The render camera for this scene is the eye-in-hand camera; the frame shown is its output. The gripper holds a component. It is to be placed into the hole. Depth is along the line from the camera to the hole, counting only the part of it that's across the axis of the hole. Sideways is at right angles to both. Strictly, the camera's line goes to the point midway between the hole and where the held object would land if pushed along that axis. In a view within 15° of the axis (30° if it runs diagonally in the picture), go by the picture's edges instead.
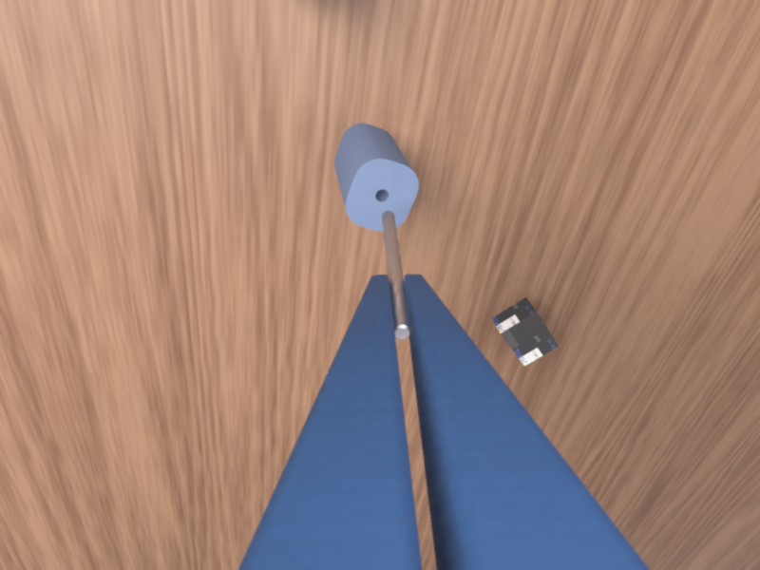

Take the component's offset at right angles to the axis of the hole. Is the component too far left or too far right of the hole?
left

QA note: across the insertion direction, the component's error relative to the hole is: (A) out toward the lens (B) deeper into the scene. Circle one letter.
B

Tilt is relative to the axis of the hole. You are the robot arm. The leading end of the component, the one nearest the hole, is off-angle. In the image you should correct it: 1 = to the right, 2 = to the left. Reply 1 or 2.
2

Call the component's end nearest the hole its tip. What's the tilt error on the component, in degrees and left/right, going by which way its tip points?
7° right

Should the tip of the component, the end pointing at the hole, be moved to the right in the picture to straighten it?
No
